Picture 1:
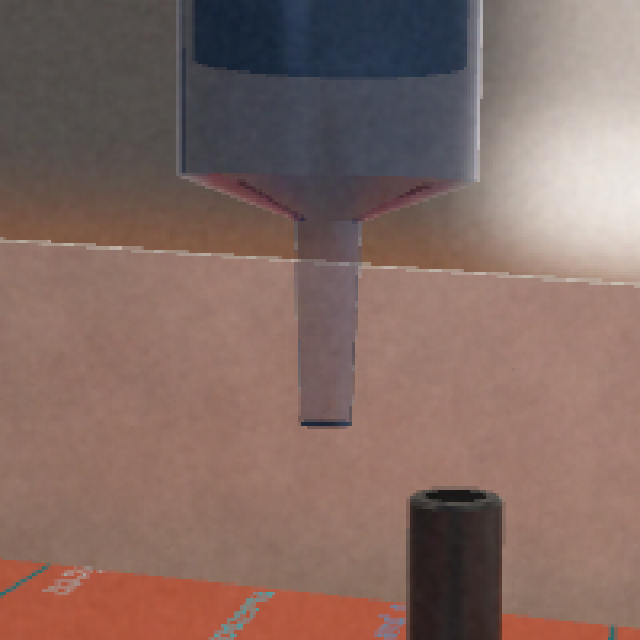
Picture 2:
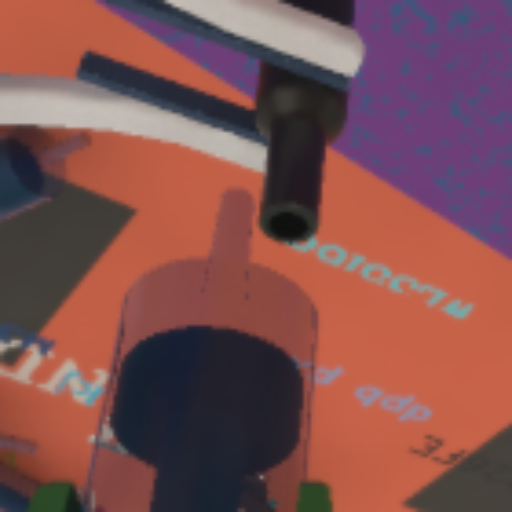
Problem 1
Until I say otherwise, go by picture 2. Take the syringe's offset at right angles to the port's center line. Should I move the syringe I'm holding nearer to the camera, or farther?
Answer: I should move it farther.

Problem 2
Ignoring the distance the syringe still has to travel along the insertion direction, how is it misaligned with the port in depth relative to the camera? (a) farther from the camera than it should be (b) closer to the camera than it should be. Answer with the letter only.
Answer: b

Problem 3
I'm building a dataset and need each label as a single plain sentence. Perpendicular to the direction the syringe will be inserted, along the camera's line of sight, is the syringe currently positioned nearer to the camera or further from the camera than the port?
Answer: It is positioned nearer to the camera.

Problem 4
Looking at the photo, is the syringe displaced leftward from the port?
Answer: Yes
